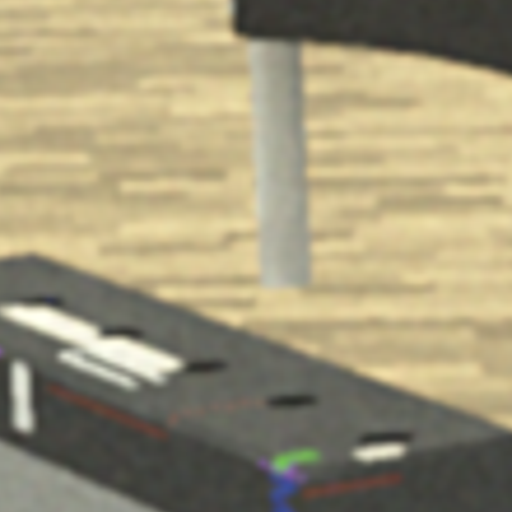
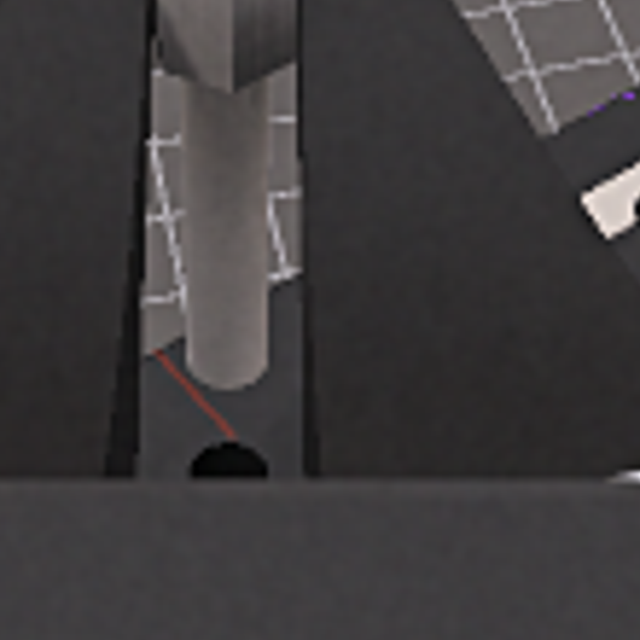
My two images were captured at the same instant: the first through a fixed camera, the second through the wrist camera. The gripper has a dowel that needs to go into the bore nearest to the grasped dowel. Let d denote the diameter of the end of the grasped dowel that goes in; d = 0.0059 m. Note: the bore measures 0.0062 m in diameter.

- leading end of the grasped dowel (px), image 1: (286, 283)
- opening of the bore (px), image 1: (291, 401)
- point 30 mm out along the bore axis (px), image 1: (279, 139)
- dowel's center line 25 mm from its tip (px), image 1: (276, 63)
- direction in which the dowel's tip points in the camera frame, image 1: [0.08, 0.96, 0.28]
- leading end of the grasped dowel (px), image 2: (227, 357)
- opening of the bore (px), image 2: (228, 475)
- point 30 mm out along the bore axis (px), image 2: (225, 196)
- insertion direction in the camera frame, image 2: [0.00, 0.80, 0.60]
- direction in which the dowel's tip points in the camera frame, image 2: [0.00, 0.79, 0.61]
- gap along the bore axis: 14 mm
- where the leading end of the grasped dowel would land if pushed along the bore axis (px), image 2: (228, 475)
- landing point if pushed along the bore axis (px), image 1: (292, 401)
